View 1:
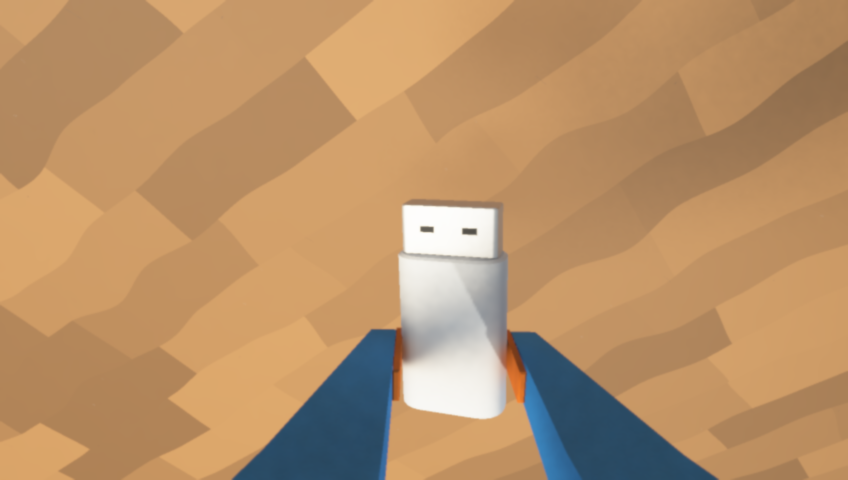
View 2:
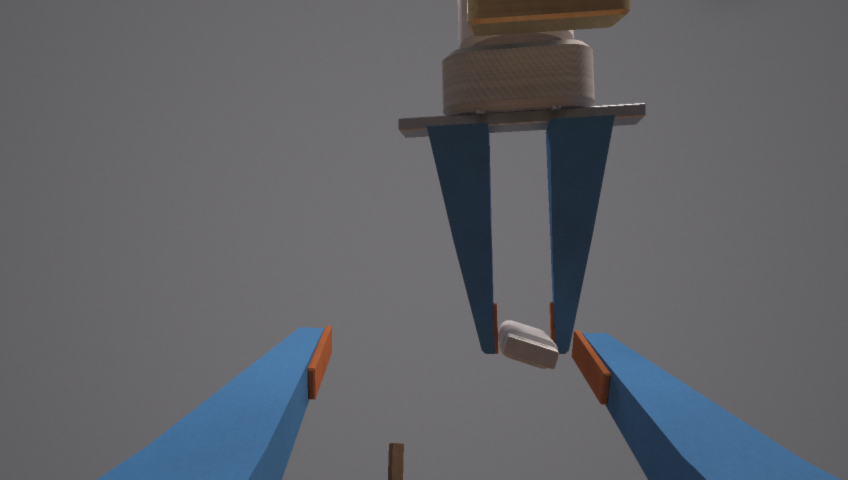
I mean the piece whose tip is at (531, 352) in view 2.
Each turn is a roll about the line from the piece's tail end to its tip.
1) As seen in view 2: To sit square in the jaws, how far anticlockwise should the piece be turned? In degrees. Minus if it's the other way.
18
